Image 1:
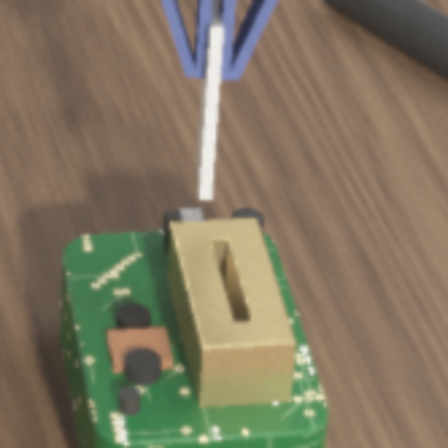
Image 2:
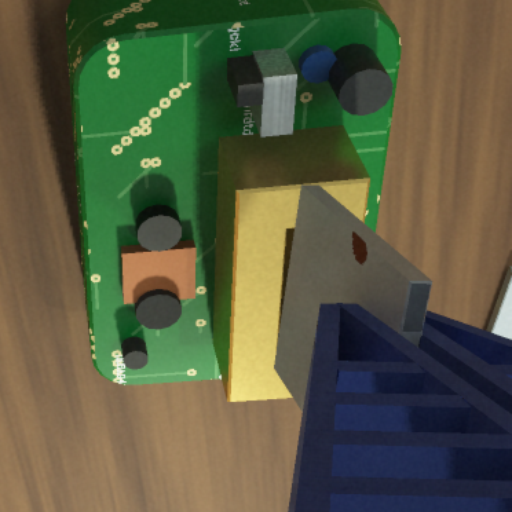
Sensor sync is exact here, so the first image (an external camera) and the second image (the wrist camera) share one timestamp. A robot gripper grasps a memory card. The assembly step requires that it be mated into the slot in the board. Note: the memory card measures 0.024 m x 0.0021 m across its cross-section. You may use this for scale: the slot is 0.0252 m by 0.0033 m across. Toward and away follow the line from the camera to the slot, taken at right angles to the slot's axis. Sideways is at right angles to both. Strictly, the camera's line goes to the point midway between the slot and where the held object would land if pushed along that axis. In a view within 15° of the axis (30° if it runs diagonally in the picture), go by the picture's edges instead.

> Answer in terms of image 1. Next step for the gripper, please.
Swing the memory card's back end 17° closer to the camera, pivoting on its leading end. Turn it 9° counterclockwise, as seen from its back end. Shift the memory card 6.3 mm right and 13.3 mm closer to the camera. Then push it straight in.
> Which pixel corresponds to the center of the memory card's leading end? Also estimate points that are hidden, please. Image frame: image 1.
(203, 180)
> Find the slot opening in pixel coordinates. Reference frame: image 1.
(231, 279)
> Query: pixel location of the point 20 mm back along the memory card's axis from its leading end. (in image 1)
(210, 75)
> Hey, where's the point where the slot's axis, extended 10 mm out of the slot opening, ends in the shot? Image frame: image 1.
(234, 235)
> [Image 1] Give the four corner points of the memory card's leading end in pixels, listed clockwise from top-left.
(196, 161), (207, 162), (211, 200), (199, 199)
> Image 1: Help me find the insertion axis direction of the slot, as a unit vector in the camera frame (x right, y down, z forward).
[-0.01, 0.80, 0.60]
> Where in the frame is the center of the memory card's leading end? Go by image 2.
(295, 279)
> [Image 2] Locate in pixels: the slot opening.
(293, 301)
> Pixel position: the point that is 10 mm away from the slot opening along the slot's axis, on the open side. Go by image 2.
(310, 349)
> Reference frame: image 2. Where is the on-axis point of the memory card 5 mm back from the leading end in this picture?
(307, 294)
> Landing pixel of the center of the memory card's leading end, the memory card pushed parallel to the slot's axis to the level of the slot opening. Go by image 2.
(273, 220)
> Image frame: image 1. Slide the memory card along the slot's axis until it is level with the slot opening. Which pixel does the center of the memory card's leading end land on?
(200, 235)
